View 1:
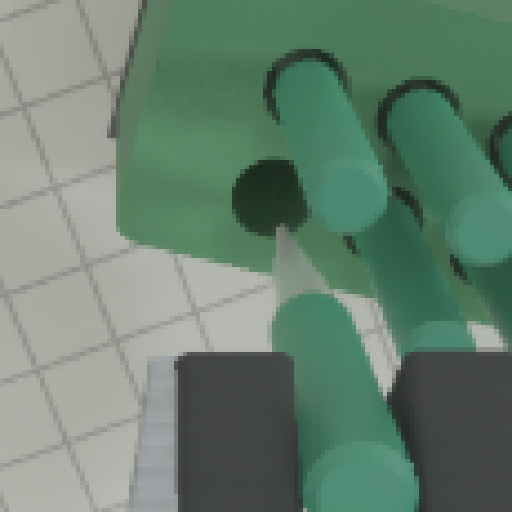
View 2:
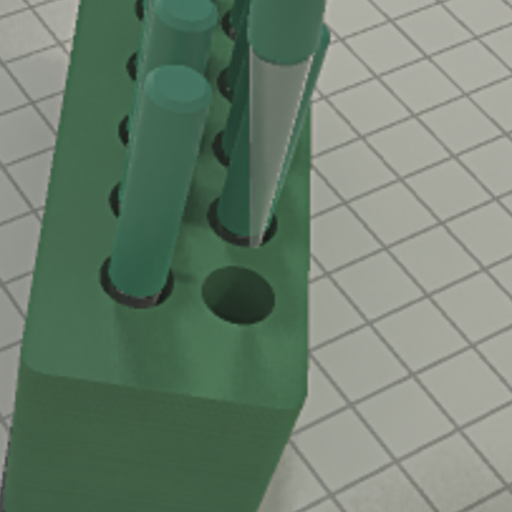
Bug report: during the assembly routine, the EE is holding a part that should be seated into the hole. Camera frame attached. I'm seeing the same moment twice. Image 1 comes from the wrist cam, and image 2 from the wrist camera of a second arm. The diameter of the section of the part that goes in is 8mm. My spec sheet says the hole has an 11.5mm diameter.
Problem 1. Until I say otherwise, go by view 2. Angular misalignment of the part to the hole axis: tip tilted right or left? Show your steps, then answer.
Tip at (254, 244)
30 mm back along its center line: (275, 95)
If it were straight, that would be at (304, 89)
The difference has a component of 25.8 px left
At about 7.88 px/mm, that's 25.8 / 7.88 = 3.3 mm
Its rear end leans asin(3.3 / 30) = 6° that way, so its tip points right
Answer: Right

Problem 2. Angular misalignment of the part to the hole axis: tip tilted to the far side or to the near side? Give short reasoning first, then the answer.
Tip at (254, 244)
30 mm back along its center line: (275, 95)
If it were straight, that would be at (304, 89)
The difference has a component of 12.8 px to the near side
At about 5.23 px/mm, that's 12.8 / 5.23 = 2.4 mm
Its rear end leans asin(2.4 / 30) = 5° that way, so its tip points to the far side
Answer: Far side
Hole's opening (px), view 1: (273, 198)
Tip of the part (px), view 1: (282, 231)
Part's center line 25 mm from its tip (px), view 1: (299, 289)
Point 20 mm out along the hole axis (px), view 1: (288, 257)
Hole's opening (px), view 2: (238, 295)
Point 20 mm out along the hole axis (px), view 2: (267, 206)
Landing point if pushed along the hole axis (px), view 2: (238, 294)
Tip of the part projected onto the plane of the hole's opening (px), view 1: (273, 197)
